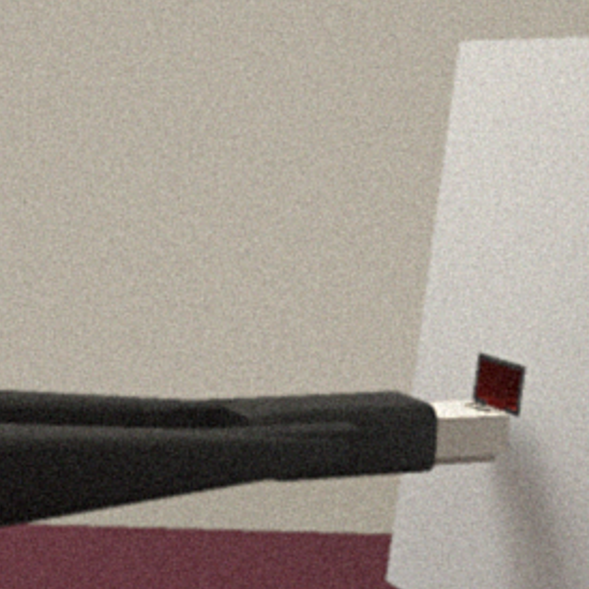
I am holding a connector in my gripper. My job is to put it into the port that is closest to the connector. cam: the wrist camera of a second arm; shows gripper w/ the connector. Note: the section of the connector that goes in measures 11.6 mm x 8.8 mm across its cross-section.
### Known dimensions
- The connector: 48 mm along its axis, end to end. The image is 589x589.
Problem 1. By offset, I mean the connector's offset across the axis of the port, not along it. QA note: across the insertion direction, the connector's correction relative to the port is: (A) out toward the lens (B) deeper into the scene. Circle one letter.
B

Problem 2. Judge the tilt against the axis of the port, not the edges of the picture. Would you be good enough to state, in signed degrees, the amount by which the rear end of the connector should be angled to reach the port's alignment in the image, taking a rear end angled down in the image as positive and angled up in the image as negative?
-5°

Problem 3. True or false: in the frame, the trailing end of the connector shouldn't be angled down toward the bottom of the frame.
True

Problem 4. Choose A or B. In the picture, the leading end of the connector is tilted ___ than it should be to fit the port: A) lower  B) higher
B

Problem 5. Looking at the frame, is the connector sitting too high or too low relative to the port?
Too low
